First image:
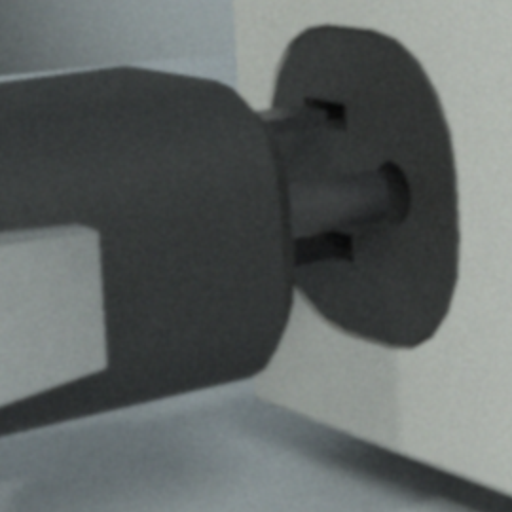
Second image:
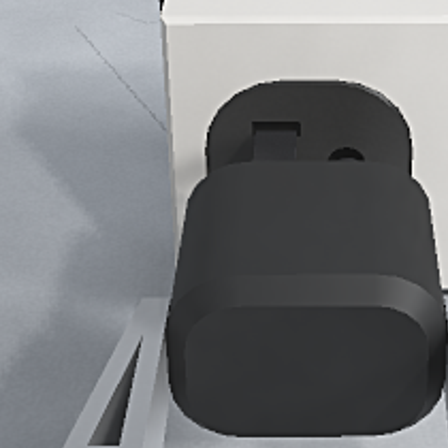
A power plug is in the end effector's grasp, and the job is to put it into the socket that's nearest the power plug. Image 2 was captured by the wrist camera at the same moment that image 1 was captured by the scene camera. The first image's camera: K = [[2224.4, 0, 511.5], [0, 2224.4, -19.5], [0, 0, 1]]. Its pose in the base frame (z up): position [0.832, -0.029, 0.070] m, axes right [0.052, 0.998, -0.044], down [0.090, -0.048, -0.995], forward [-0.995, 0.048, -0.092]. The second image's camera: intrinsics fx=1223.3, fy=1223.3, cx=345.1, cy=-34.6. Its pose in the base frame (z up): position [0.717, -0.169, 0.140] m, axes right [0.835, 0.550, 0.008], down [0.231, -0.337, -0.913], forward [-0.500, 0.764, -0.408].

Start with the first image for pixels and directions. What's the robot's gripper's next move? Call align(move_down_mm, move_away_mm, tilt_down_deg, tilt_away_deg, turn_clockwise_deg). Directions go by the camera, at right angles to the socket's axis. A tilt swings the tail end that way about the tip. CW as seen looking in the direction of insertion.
align(0.0, 0.1, 0, 0, 0)
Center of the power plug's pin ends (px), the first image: [344, 187]
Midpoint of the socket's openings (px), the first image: [357, 185]
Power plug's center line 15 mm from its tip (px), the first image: [205, 212]
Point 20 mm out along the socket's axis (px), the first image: [170, 217]
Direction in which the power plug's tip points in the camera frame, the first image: [0.79, -0.10, 0.60]
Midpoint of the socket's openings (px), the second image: [309, 163]
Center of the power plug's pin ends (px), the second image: [309, 168]
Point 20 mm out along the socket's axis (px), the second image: [308, 241]
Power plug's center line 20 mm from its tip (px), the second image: [308, 247]
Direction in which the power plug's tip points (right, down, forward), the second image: [-0.02, -0.41, 0.91]
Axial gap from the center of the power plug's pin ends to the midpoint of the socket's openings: 0.0015 m
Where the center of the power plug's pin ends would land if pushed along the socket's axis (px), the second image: [309, 163]
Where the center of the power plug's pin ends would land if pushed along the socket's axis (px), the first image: [357, 184]
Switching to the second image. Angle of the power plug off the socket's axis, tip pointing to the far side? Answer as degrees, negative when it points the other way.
0
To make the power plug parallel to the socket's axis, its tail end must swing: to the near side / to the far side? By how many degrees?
0°
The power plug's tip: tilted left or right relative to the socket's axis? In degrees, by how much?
0°
